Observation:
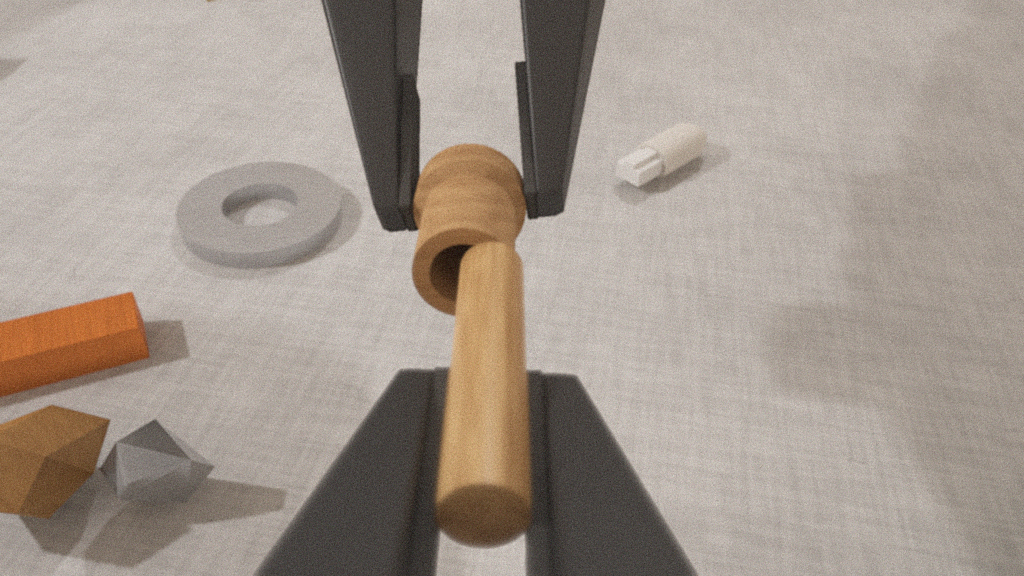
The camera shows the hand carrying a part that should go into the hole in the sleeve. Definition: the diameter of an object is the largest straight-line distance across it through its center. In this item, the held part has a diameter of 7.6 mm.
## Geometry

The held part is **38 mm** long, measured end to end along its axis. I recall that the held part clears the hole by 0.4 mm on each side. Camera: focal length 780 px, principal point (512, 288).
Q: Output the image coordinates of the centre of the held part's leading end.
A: (492, 269)
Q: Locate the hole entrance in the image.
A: (463, 274)
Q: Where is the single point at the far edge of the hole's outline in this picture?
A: (462, 303)
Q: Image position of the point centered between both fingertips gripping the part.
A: (487, 389)
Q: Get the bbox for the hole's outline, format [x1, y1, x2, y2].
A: [429, 243, 498, 303]
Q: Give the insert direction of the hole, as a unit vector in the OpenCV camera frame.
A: [0.00, -0.54, 0.84]
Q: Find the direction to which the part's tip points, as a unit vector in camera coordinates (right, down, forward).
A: [0.00, -0.54, 0.84]
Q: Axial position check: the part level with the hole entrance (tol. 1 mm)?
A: yes
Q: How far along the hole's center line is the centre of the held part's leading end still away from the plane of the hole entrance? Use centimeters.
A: 0.01 cm
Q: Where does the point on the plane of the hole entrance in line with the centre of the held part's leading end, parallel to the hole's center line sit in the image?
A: (492, 268)
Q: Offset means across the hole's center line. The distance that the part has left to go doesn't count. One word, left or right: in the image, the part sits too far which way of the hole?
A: right
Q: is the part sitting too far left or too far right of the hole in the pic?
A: too far right
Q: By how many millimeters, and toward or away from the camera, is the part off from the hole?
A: 1.1 mm toward the camera.
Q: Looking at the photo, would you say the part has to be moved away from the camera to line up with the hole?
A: Yes
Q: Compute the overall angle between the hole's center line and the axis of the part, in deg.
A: 0
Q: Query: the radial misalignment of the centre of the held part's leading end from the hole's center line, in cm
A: 0.35
